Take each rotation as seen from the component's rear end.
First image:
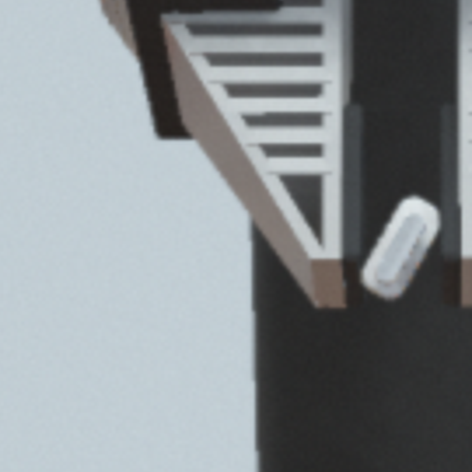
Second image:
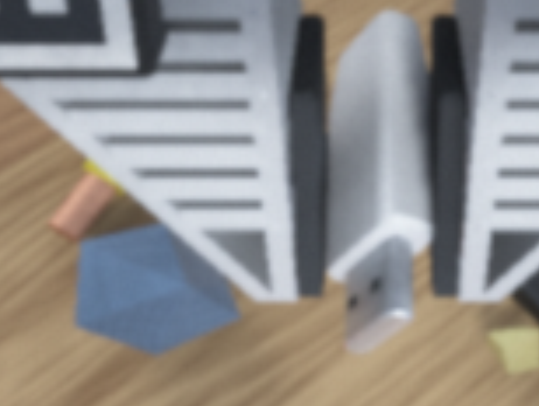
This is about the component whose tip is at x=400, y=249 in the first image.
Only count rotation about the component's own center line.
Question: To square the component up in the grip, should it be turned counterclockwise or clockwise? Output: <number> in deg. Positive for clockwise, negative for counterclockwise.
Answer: 30
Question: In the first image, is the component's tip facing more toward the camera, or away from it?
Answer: Toward
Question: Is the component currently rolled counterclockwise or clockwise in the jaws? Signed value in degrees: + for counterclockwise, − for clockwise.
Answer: 30
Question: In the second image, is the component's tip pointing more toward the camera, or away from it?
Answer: Toward
